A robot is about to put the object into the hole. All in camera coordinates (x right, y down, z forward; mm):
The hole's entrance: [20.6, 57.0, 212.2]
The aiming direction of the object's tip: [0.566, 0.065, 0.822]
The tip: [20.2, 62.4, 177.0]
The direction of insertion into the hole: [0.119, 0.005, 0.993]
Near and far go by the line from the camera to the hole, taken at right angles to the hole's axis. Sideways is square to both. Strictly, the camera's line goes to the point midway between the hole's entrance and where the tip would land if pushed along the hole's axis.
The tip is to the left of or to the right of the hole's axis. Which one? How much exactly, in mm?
4.0 mm right

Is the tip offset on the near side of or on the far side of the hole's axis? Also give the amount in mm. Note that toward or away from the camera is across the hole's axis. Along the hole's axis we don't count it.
5.4 mm to the far side

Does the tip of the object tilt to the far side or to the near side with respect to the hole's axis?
far side

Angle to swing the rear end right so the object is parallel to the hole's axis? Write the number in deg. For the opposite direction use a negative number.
28
